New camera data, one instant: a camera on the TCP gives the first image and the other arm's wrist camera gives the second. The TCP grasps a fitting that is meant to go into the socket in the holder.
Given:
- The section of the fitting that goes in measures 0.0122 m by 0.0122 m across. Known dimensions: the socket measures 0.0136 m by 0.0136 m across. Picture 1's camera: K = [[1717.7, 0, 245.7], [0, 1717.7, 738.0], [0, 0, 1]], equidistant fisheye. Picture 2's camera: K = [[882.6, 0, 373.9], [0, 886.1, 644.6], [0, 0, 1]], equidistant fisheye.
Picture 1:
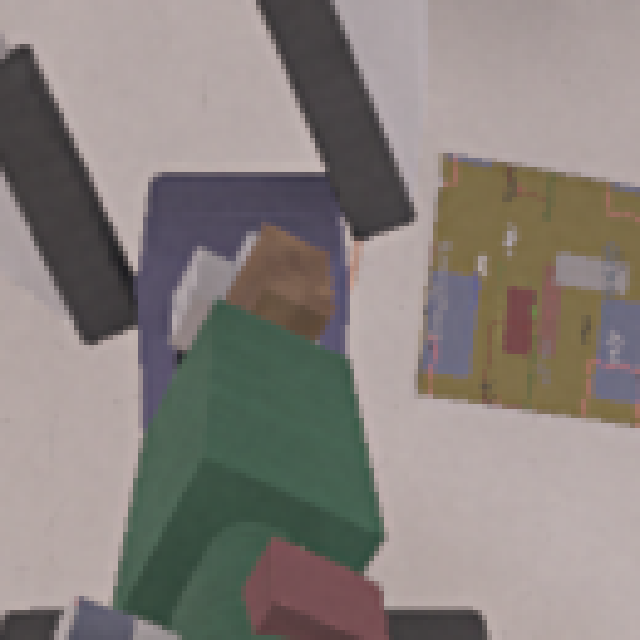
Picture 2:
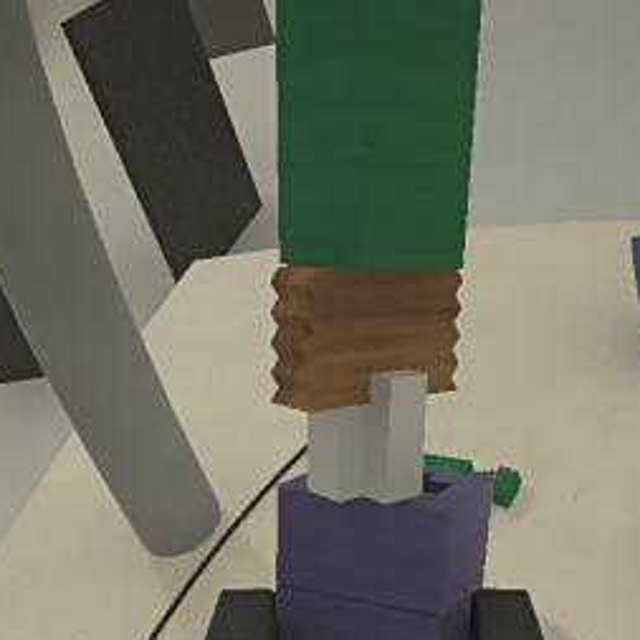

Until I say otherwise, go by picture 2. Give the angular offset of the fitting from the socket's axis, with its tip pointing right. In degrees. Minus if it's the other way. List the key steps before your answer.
Tip at (365, 486)
30 mm back along its center line: (373, 207)
If it were straight, that would be at (380, 208)
The difference has a component of 7.1 px left
At about 9.82 px/mm, that's 7.1 / 9.82 = 0.7 mm
Its tail end leans asin(0.7 / 30) = 1° that way, so its tip points right
=> +1
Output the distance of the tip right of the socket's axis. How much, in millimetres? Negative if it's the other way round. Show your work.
Tip at (365, 486), socket at (390, 480)
Gap along the axis ≈ 0.7 mm
Pushed straight in, it lands at (365, 492)
Its miss has a component of 24.5 px left
Scale that way ≈ 8.87 px/mm
Offset = 24.5 / 8.87 = 2.8 mm
=> -2.8
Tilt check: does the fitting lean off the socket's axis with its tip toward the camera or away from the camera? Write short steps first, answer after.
If it were straight, the fitting would be seen about 77° from end-on
It's seen about 73° from end-on
Its tail end leans 77 - 73 = 4° toward the camera, so its tip points away from the camera
=> Away
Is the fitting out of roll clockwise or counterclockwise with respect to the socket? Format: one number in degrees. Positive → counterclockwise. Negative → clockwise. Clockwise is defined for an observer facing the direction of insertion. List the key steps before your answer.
Across its tip, its midline runs from (324, 496) to (404, 477)
Matched to the socket, that would run from (344, 501) to (385, 473)
So it's rolled about 26° clockwise
=> -26
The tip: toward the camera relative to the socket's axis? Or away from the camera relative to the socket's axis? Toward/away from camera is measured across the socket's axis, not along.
Toward
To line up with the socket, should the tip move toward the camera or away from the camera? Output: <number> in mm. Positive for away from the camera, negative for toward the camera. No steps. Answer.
+6.5
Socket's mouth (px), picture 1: (242, 357)
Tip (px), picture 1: (245, 295)
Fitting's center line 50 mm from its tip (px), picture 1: (243, 555)
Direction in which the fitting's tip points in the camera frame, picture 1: [0.00, -0.59, 0.81]
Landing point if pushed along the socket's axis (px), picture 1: (245, 292)
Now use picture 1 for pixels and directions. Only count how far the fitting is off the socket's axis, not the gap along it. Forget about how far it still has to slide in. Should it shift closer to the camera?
No
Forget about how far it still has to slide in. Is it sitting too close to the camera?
Yes
